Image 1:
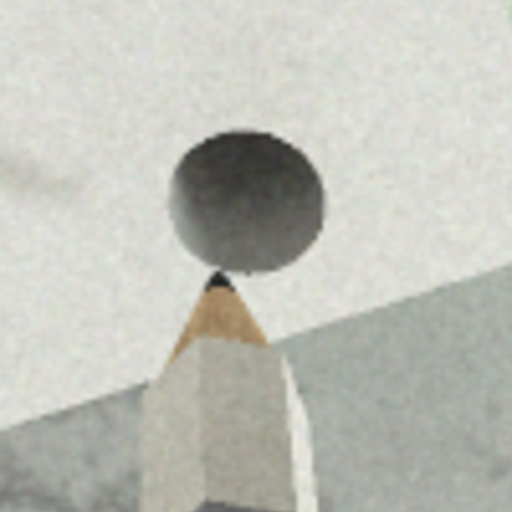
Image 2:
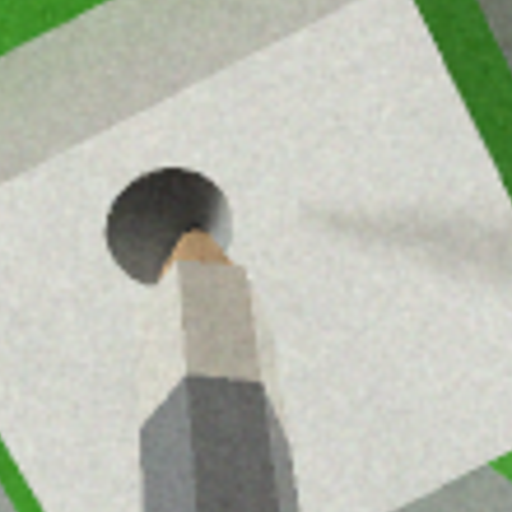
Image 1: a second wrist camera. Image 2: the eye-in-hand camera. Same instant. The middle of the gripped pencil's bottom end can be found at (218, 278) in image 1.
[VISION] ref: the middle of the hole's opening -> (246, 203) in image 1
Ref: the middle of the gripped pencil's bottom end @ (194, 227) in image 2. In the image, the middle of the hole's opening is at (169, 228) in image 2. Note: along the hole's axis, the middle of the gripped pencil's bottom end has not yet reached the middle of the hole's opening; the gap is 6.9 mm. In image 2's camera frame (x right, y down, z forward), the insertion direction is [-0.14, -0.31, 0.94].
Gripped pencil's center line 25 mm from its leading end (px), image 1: (227, 450)
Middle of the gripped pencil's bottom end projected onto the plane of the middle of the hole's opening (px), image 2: (183, 199)
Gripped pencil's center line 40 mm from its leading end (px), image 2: (214, 435)
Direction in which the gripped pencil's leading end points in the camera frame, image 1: [-0.01, -0.43, 0.91]
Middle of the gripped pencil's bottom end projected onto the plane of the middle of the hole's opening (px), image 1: (225, 235)
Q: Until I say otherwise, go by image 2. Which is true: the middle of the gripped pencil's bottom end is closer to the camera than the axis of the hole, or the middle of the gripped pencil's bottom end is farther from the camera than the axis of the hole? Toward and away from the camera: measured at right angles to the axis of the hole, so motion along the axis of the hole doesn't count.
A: Closer
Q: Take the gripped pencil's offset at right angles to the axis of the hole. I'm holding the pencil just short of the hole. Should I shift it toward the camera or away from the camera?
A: I should shift it away from the camera.
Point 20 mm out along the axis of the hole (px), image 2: (200, 316)
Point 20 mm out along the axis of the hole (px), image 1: (225, 330)
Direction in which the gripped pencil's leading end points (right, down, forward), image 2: [-0.04, -0.33, 0.94]
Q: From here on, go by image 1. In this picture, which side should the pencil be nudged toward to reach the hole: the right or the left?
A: It should be nudged toward the right.
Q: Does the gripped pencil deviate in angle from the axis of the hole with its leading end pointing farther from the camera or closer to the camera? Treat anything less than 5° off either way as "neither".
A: neither
